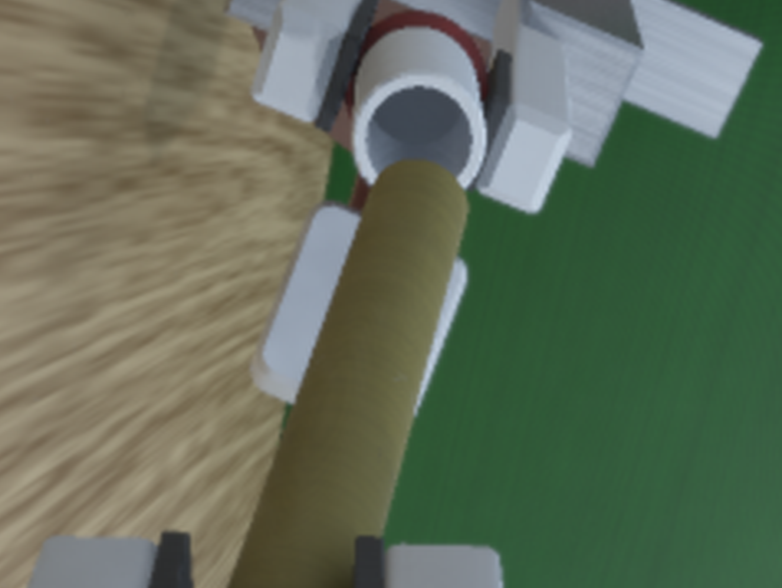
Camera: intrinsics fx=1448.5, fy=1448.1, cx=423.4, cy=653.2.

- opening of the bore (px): (419, 141)
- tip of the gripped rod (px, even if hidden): (419, 202)
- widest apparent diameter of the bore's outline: 109 px
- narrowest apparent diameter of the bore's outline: 106 px
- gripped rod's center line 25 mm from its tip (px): (375, 341)
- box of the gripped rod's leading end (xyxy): [375, 161, 463, 241]
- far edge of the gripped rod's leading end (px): (422, 241)
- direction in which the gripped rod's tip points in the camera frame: [0.16, -0.73, 0.67]
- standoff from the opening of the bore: 20.4 mm
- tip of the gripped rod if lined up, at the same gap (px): (422, 201)
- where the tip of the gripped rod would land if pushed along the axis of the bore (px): (416, 142)
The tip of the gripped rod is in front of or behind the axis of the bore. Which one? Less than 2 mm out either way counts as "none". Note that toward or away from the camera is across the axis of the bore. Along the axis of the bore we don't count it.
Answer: none
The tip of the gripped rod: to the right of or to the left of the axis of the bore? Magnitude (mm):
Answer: 0.3 mm left
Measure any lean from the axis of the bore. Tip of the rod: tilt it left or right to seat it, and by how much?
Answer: Left by 11°
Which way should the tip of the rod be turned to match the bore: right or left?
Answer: Left
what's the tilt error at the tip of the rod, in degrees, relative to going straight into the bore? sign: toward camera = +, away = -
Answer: +11°
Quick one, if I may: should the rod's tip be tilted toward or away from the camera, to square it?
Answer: Away
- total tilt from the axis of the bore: 15°
